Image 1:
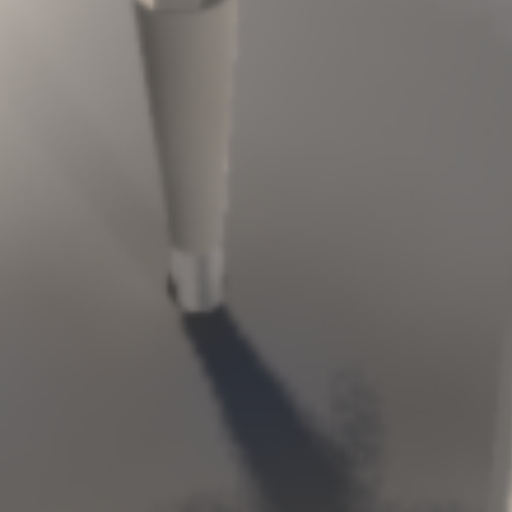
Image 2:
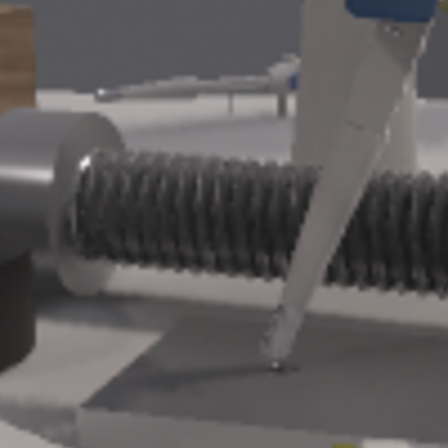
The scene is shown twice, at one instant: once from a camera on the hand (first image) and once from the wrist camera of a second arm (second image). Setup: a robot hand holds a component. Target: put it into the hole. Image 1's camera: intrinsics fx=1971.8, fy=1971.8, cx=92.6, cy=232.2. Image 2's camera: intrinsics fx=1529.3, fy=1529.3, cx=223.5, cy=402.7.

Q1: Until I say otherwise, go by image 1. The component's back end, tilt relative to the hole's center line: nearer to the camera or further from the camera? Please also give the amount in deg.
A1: 19° further
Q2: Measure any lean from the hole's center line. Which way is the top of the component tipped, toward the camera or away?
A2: away
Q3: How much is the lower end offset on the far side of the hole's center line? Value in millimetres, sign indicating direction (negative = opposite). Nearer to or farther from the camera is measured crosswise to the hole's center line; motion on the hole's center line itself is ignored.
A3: -1.2
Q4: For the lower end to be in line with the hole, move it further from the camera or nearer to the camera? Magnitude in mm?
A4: 1.2 mm further
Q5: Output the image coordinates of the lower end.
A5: (199, 293)
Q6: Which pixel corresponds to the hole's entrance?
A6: (196, 284)
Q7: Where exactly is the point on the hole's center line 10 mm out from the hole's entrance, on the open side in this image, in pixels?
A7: (205, 240)
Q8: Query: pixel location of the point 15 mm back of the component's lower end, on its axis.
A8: (192, 156)
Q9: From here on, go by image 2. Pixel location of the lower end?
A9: (273, 354)
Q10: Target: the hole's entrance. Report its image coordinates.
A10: (282, 368)
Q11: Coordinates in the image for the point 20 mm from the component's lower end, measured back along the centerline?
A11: (329, 213)
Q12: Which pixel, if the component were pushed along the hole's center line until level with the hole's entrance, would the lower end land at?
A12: (272, 368)
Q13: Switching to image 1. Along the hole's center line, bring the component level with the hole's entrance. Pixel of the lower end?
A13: (197, 301)
